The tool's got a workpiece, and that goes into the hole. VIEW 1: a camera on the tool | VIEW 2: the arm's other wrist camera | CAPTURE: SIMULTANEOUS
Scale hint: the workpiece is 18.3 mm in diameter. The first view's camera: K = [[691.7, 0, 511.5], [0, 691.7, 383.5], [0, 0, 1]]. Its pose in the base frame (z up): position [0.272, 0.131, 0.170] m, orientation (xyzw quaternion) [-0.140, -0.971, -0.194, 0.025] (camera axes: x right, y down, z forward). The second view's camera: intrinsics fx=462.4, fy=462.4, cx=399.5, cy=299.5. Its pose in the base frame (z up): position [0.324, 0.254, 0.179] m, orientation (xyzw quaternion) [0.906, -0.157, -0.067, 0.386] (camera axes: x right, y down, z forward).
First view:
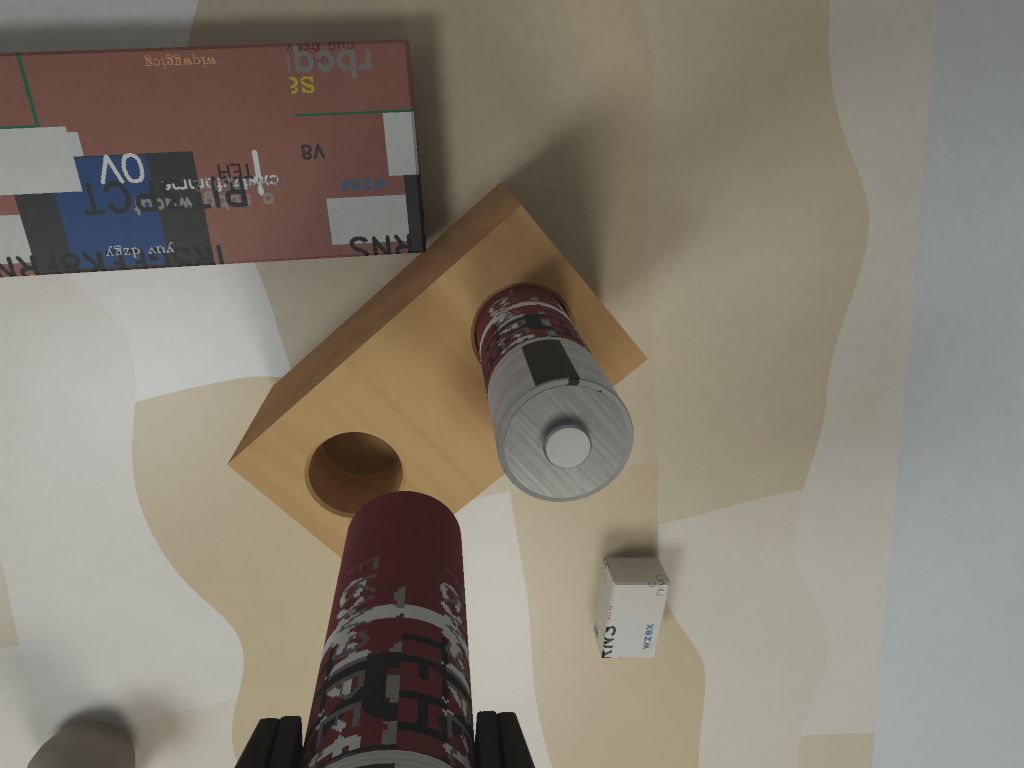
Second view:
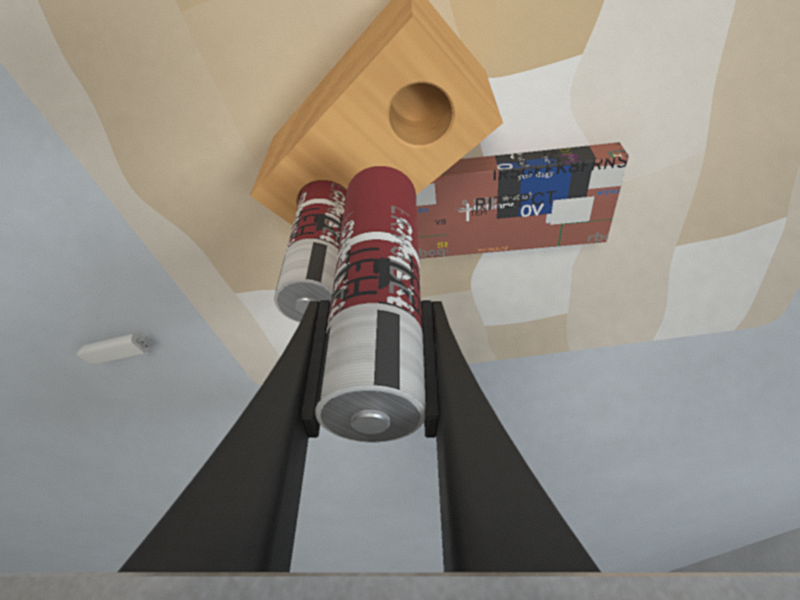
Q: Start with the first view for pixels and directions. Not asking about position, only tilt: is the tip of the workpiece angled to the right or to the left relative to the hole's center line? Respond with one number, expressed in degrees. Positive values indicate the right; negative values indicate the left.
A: 0
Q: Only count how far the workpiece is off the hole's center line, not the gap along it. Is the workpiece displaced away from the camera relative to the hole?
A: No
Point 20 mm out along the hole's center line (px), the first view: (344, 530)
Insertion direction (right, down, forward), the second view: [0.00, -0.72, 0.69]
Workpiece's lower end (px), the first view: (404, 539)
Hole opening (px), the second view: (420, 116)
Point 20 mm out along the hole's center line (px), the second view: (422, 149)
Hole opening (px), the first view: (355, 475)
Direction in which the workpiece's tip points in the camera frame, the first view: [-0.10, -0.37, 0.92]
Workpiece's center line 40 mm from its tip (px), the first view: (389, 753)
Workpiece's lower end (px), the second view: (381, 196)
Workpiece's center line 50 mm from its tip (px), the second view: (374, 346)
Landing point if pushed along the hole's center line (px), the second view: (384, 137)
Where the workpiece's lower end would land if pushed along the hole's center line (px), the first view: (410, 447)
